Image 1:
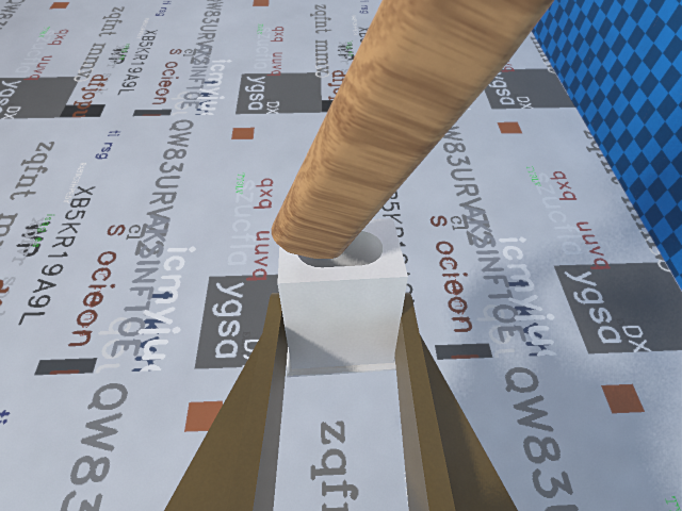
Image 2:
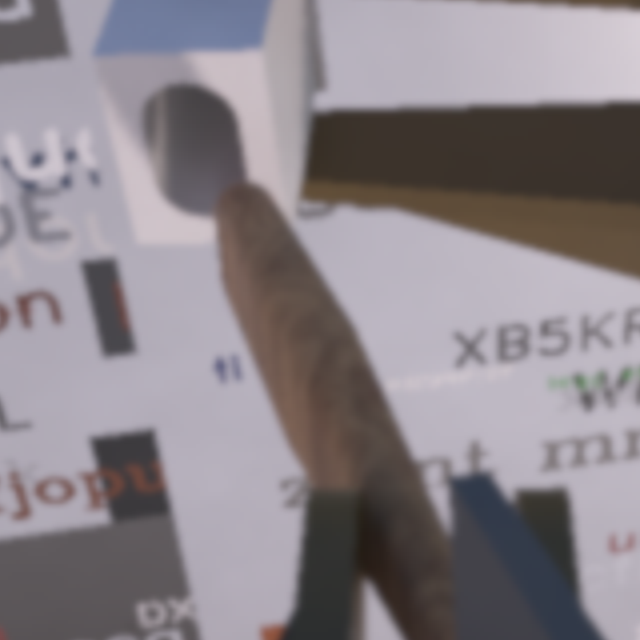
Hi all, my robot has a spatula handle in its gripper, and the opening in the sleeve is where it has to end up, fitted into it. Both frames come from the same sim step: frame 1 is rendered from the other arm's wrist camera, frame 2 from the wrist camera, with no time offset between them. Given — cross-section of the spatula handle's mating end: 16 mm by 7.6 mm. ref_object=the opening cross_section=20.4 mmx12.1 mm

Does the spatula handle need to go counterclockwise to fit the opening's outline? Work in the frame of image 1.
Yes

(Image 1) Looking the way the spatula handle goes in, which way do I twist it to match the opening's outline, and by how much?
Counterclockwise, 3°

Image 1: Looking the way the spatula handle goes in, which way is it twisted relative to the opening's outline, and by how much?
Clockwise, 3°

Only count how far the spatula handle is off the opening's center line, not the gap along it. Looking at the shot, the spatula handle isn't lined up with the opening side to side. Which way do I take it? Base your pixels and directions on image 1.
Right

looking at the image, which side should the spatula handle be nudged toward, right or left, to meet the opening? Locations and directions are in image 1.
right

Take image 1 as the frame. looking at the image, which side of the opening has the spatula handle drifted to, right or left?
left

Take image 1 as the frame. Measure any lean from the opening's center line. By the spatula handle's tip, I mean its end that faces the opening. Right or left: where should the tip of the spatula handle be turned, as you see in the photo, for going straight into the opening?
right

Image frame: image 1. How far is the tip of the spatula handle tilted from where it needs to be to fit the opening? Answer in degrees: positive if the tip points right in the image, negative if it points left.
-21°

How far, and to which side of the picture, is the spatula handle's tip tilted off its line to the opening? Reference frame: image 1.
21° to the left

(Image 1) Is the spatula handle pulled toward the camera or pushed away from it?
pulled

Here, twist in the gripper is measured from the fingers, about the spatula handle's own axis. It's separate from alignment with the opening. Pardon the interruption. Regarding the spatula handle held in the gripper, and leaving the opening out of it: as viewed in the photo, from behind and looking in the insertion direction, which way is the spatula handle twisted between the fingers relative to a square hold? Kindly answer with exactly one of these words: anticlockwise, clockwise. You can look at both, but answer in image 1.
anticlockwise

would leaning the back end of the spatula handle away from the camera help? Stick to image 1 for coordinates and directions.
yes
